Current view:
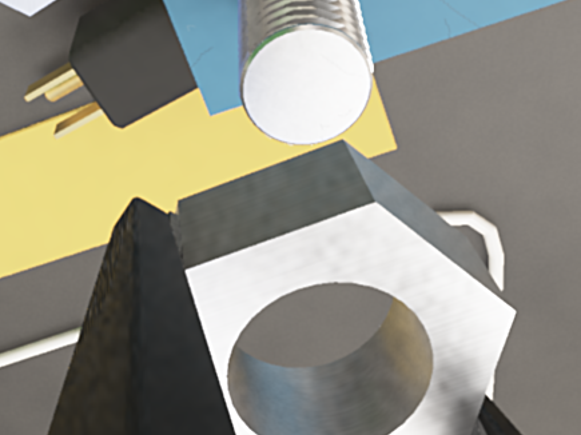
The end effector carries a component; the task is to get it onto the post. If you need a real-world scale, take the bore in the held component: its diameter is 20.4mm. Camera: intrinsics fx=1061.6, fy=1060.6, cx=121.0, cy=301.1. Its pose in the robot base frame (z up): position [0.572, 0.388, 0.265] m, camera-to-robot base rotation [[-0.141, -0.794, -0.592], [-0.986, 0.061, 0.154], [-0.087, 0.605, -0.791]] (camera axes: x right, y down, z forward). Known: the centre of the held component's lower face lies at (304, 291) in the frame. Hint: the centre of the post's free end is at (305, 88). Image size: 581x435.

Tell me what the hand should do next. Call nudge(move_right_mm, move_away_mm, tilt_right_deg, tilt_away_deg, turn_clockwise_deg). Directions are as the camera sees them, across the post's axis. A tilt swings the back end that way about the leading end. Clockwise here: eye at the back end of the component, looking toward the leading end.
nudge(2.7, -1.9, -6, 8, 0)
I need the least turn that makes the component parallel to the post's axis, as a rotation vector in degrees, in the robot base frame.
[-6, -8, 0]
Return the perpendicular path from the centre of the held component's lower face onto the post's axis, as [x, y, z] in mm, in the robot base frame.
[2.0, -2.6, 0.0]
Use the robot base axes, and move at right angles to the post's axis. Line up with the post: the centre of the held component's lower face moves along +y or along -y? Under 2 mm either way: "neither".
-y
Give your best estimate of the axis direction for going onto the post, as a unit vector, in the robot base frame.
[0.00, 0.00, -1.00]
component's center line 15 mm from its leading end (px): (325, 362)
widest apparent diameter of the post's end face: 126 px
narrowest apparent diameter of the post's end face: 112 px
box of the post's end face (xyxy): [243, 30, 368, 143]
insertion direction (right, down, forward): [0.09, -0.61, 0.79]
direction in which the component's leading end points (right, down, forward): [0.01, -0.48, 0.88]
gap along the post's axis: 0.0466 m
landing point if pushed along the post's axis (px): (288, 103)
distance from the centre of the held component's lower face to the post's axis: 0.0033 m
